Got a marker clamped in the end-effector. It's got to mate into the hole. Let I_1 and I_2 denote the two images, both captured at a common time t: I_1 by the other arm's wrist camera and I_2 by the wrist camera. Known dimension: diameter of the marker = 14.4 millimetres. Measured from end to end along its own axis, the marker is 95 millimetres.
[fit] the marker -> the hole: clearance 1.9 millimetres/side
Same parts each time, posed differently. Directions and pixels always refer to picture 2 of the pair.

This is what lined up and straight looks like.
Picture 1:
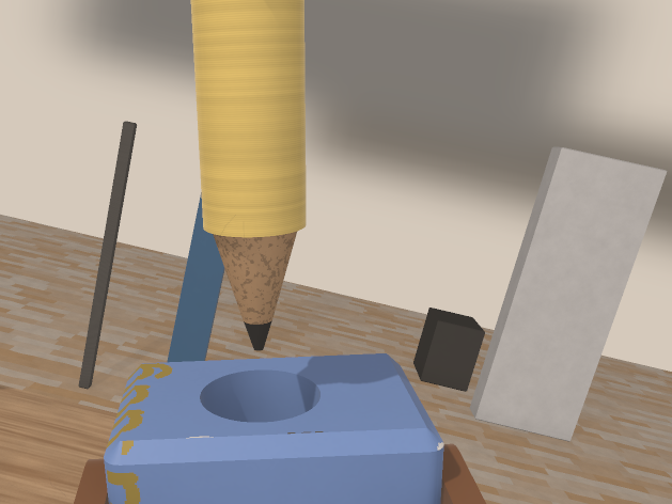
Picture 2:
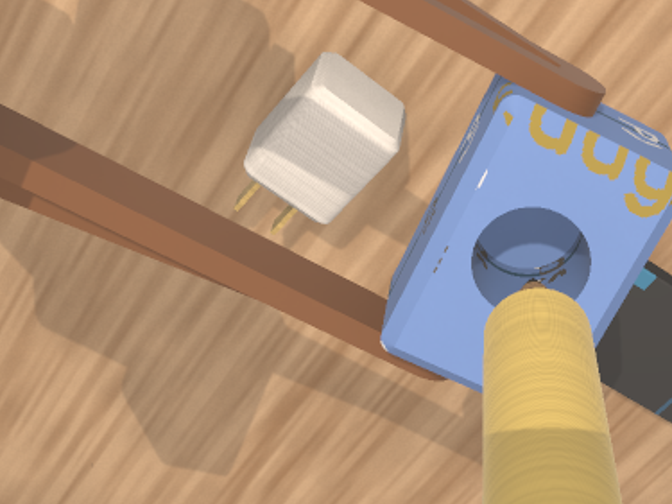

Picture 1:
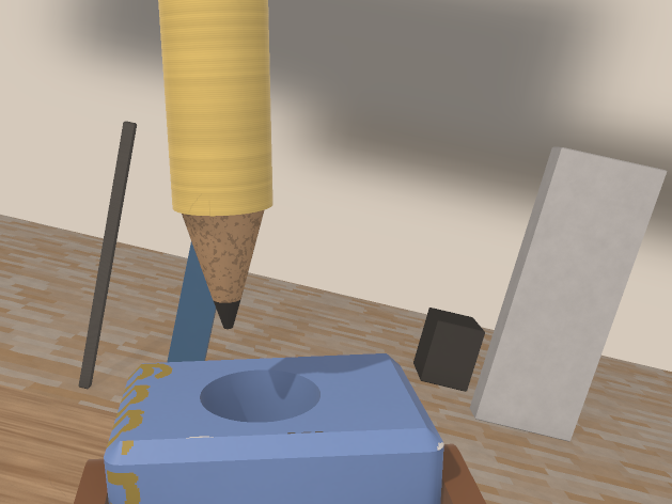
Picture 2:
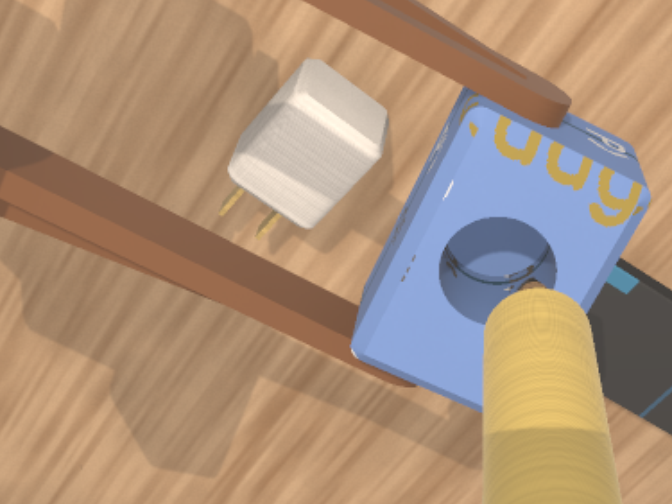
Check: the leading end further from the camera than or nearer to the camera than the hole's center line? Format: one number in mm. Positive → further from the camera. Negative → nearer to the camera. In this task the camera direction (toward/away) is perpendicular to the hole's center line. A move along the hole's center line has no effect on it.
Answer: -2

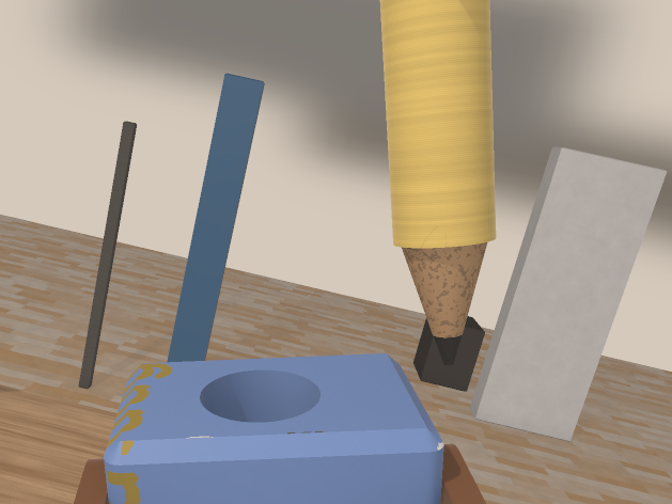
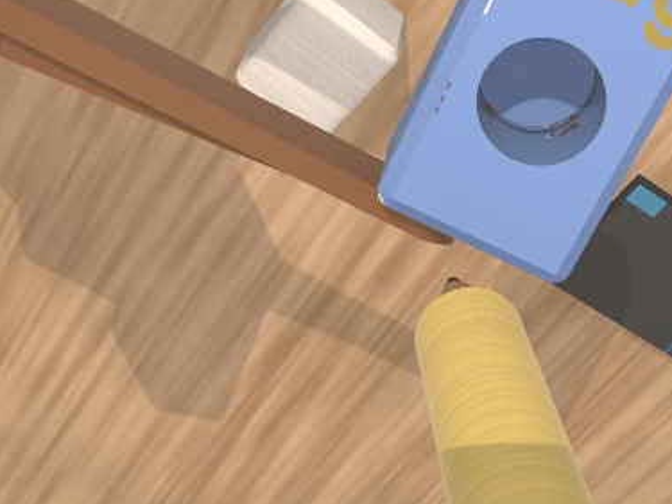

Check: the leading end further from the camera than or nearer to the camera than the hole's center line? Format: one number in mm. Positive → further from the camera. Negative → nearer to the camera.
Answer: +25
